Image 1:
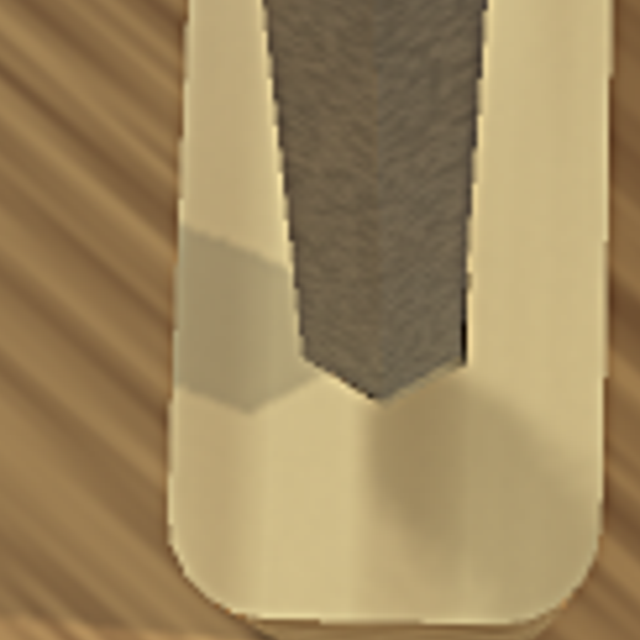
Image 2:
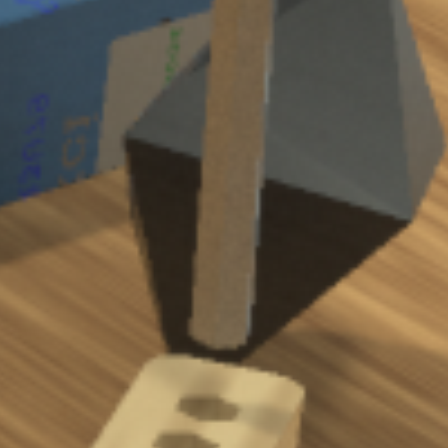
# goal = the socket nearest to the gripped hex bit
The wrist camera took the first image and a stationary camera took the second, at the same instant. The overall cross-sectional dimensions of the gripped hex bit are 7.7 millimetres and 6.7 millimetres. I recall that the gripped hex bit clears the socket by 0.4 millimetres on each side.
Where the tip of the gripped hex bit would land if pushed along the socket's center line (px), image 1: [387, 352]
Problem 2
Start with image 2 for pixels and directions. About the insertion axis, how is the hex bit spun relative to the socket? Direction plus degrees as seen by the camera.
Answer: CCW 3°
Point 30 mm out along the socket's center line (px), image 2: [237, 184]
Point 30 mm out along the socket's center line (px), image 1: [364, 167]
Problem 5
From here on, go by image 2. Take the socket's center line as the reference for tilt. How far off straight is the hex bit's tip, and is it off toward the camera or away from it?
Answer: 9°, away from the camera
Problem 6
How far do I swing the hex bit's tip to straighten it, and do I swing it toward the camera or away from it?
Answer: 9°, toward the camera
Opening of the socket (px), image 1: [387, 317]
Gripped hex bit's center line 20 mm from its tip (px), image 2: [230, 196]
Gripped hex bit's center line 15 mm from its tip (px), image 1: [378, 183]
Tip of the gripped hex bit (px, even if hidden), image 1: [381, 318]
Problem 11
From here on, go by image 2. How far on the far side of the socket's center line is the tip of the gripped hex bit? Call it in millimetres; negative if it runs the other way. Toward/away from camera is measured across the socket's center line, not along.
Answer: 1.7
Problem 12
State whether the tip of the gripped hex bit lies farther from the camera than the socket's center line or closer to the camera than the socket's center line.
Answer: Farther
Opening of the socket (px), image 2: [208, 408]
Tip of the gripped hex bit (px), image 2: [219, 335]
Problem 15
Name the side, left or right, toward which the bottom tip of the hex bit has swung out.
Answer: right
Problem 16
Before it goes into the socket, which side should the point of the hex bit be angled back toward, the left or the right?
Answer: It should be angled back toward the left.
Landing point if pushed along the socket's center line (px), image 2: [210, 403]
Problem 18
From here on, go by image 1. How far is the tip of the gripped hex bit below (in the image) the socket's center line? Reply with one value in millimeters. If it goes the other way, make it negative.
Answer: 1.7
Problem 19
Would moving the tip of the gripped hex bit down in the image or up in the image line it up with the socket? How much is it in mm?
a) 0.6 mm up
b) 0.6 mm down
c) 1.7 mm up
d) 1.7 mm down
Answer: c
